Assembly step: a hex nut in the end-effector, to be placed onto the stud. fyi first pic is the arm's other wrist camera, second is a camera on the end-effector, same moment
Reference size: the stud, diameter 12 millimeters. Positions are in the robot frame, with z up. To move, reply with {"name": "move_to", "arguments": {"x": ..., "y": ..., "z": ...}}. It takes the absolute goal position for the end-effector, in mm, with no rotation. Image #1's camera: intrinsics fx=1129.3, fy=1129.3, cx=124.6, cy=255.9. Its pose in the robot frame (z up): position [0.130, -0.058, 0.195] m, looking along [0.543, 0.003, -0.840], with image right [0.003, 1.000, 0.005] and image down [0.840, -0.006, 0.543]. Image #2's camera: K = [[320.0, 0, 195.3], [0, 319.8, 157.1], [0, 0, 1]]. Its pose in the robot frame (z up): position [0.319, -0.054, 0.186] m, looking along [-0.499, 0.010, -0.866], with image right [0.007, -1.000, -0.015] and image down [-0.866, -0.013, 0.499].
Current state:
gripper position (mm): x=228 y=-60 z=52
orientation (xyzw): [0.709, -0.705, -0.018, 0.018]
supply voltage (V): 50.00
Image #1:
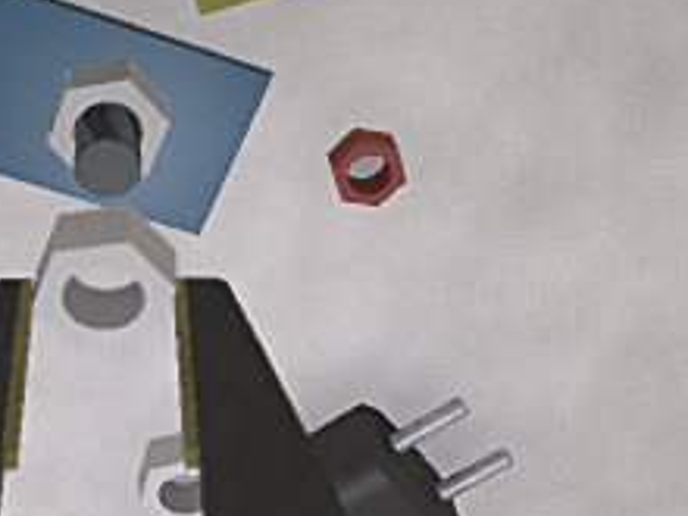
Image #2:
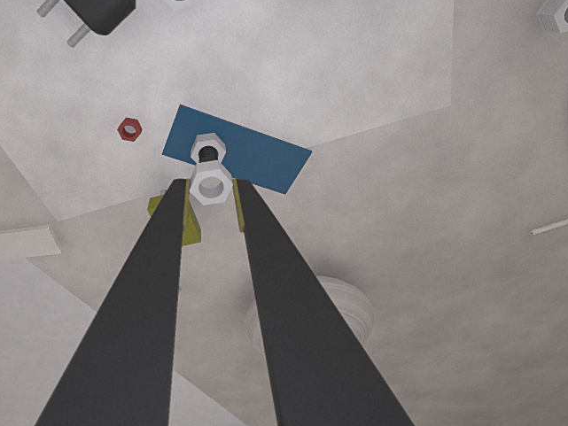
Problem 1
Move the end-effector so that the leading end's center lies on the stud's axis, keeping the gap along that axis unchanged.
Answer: {"name": "move_to", "arguments": {"x": 223, "y": -60, "z": 52}}

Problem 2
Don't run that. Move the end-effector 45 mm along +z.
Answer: {"name": "move_to", "arguments": {"x": 228, "y": -60, "z": 97}}
